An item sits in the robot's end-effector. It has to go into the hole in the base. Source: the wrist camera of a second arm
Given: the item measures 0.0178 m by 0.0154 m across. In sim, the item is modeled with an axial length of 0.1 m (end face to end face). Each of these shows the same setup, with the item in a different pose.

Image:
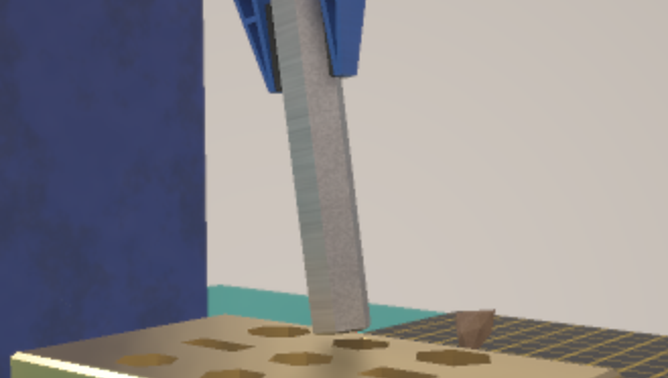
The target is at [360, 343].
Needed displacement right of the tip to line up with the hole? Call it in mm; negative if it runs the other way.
5.2
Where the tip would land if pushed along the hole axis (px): [342, 343]

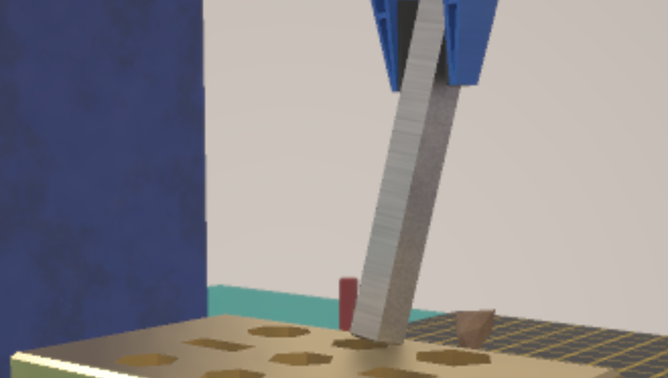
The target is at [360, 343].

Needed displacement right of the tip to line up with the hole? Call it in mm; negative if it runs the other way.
-4.6
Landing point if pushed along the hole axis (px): [376, 345]

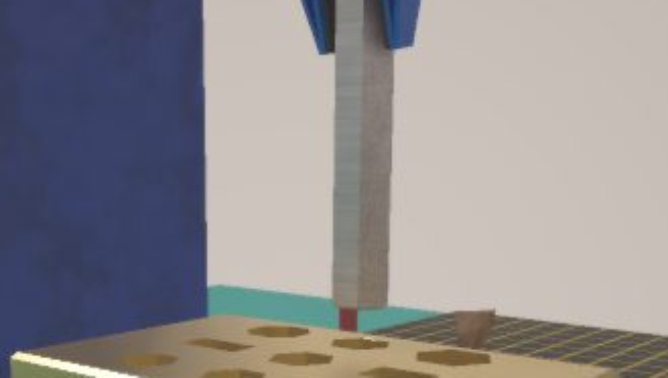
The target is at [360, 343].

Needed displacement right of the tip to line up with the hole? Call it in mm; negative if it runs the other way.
0.2
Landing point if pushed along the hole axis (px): [359, 343]

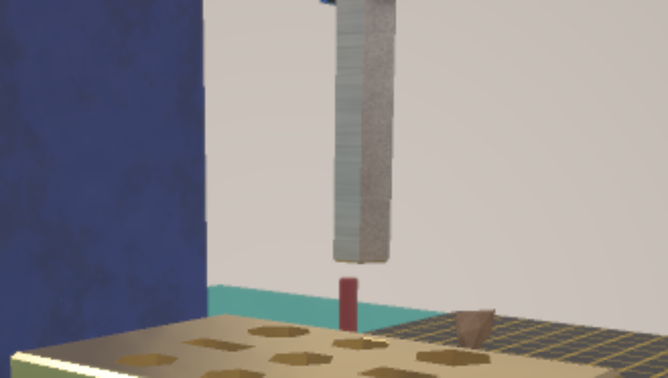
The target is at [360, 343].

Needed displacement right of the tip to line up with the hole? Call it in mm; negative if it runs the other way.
0.0
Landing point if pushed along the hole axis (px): [360, 343]

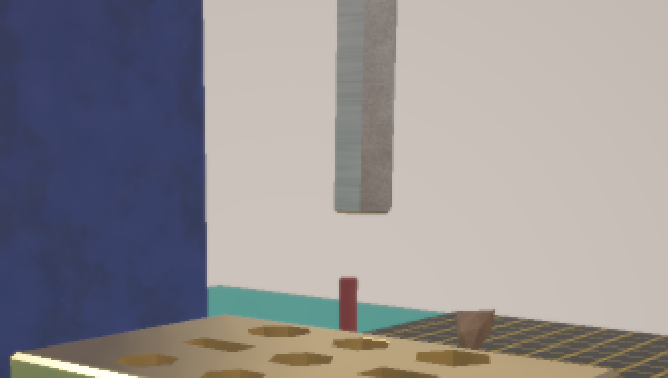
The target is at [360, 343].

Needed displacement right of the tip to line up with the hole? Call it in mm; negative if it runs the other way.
-0.1
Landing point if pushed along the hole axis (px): [360, 343]

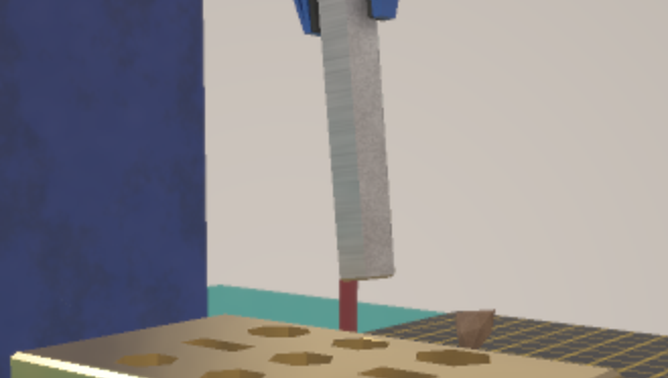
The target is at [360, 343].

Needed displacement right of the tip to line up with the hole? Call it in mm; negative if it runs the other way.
-1.8
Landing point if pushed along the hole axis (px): [366, 342]

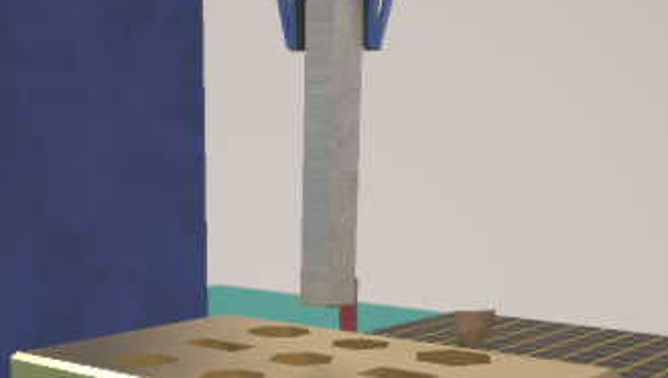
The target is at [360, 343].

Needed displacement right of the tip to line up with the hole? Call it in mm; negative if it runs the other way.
9.7
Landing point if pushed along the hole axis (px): [327, 342]

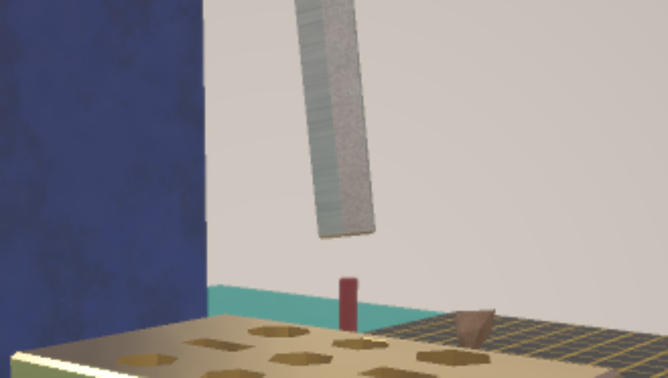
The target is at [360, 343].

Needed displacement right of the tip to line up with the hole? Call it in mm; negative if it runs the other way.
4.1
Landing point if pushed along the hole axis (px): [346, 344]
